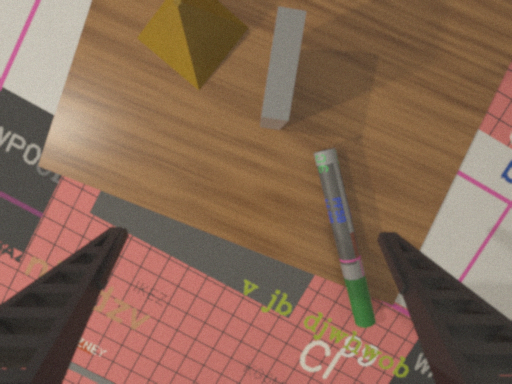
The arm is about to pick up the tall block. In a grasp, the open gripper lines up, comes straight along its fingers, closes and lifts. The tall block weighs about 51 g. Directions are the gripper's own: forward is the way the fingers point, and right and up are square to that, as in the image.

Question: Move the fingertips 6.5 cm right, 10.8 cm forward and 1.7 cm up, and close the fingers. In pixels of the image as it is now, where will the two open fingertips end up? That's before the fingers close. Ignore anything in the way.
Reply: (280, 95) and (434, 98)

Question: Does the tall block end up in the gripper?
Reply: No.

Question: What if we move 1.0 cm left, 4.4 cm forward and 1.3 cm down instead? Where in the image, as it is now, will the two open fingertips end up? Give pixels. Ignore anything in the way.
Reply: (142, 191) and (327, 194)

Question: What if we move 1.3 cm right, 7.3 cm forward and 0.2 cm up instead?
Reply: (192, 140) and (363, 143)

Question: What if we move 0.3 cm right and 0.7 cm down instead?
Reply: (140, 243) and (381, 247)

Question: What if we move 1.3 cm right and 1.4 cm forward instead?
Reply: (169, 208) and (397, 212)
